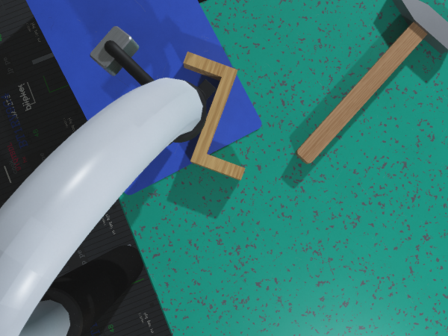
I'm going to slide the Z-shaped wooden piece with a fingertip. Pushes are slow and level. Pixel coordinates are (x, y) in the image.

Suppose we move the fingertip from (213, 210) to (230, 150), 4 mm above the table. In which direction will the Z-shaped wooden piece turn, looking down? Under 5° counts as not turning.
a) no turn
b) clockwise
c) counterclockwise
c
